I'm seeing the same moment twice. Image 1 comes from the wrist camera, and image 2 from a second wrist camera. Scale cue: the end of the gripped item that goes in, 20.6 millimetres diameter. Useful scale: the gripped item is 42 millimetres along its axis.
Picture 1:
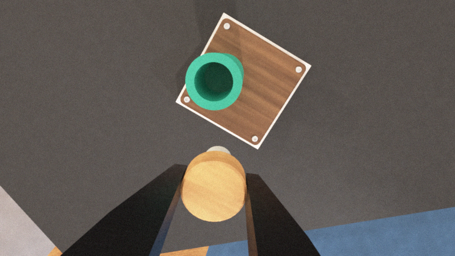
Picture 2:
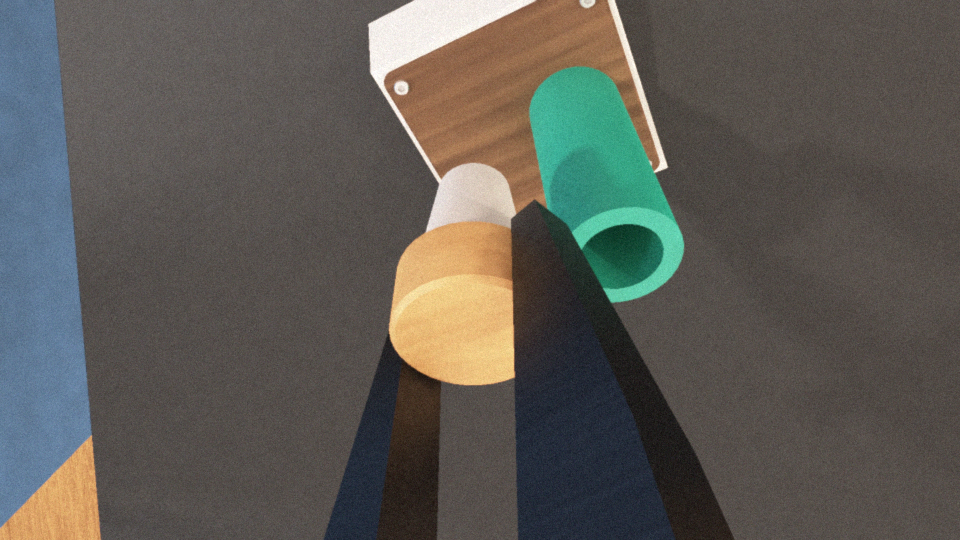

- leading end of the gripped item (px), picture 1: (217, 159)
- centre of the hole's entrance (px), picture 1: (213, 82)
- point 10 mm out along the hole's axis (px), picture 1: (211, 83)
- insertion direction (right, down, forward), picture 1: [0.06, -0.24, 0.97]
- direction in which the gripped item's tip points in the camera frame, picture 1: [0.01, -0.25, 0.97]
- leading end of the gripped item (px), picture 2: (473, 193)
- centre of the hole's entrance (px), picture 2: (620, 257)
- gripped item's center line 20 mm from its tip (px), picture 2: (473, 253)
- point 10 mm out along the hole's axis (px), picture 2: (629, 285)
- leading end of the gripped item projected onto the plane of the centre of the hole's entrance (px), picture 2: (473, 184)
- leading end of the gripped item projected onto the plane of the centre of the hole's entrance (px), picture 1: (218, 157)

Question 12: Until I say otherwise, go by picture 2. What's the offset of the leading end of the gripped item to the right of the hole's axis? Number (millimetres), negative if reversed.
-30.7

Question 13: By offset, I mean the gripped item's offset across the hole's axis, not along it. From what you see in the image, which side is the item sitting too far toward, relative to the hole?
The left

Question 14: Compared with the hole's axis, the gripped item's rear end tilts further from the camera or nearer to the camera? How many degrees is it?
further, 1°

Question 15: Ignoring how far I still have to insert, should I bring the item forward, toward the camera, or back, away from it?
I should bring it back.

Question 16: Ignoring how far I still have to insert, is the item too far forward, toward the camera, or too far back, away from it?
It's too far forward.

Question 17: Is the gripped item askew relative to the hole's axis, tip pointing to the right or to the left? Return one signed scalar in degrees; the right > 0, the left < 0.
2

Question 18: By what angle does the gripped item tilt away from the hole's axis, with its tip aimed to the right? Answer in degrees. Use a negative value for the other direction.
2

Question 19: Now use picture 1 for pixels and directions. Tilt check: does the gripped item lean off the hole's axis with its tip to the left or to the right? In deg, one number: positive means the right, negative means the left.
-3
